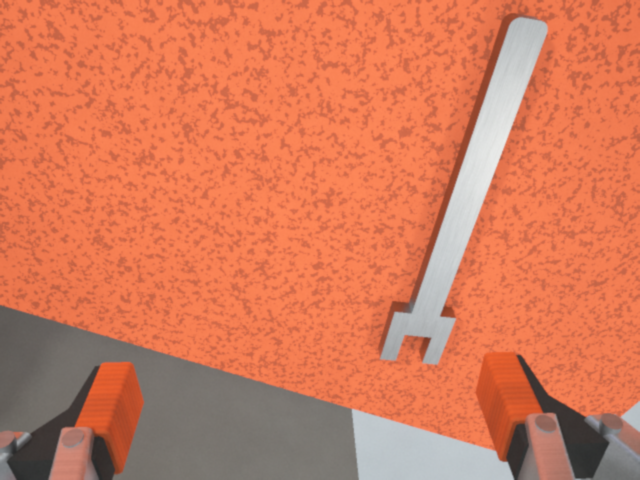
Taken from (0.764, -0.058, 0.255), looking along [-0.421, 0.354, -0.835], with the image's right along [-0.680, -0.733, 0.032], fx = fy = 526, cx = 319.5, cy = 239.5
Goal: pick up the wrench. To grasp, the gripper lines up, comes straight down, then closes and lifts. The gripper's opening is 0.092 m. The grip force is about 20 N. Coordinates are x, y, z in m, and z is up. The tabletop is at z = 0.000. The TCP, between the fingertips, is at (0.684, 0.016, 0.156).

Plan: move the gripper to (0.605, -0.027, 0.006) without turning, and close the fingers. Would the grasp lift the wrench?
Yes

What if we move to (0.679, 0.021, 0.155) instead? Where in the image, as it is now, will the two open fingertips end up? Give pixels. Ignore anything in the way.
(141, 398) and (470, 389)

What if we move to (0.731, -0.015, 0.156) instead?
(44, 202) and (478, 193)

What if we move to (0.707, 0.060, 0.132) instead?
(14, 354) and (303, 347)

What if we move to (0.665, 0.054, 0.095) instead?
(157, 333) and (383, 327)

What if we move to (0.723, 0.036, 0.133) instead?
(2, 288) and (323, 280)

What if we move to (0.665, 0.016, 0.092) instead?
(222, 277) and (458, 271)

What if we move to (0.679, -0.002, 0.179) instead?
(176, 434) and (583, 422)
